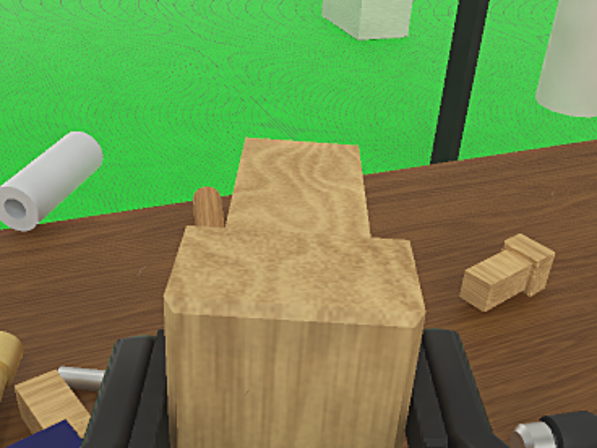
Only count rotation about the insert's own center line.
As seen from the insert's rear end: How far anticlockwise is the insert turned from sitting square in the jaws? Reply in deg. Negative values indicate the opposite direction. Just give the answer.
-4
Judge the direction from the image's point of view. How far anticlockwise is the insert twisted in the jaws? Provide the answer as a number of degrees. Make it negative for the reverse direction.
-4
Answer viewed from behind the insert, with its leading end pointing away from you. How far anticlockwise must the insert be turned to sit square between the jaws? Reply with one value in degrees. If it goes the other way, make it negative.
+4
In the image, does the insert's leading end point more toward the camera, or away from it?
Away
